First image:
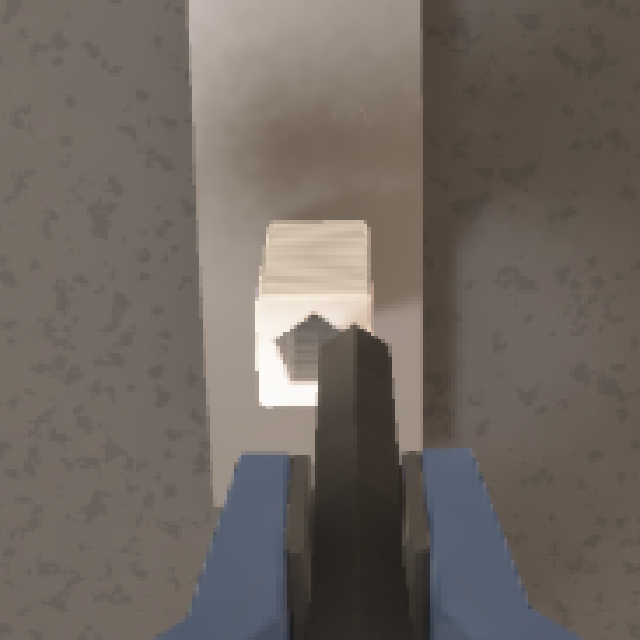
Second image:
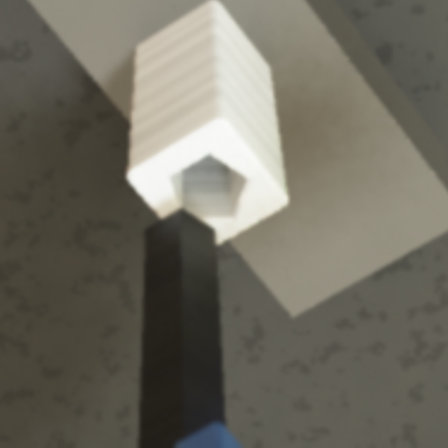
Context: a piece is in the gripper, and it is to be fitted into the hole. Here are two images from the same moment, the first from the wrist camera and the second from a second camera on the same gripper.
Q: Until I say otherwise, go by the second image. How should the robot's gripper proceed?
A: Shift the piece 3.2 mm to the right and 3.4 mm toward the viewer. Then slide it straight in.

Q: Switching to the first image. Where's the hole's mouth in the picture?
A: (315, 352)

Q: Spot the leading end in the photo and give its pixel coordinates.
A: (355, 357)

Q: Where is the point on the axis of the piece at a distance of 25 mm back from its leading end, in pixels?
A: (356, 460)

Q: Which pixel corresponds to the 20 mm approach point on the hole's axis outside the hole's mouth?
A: (311, 429)

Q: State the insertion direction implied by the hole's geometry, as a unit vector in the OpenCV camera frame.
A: [0.00, -0.22, 0.97]

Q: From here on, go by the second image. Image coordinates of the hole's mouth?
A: (208, 190)

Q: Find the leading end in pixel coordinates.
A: (180, 237)

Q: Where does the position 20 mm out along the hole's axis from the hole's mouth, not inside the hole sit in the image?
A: (212, 317)

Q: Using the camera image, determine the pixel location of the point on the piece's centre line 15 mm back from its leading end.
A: (181, 336)

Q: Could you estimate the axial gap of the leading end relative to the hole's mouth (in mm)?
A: 3.8

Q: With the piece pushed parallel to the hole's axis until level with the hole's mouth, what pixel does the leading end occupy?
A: (180, 216)

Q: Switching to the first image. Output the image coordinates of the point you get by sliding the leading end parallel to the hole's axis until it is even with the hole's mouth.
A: (354, 344)

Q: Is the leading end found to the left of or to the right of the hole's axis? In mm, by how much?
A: 4.6 mm right

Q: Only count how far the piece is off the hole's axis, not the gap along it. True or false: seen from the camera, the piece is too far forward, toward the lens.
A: True

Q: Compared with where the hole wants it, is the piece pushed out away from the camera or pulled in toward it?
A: Pulled in
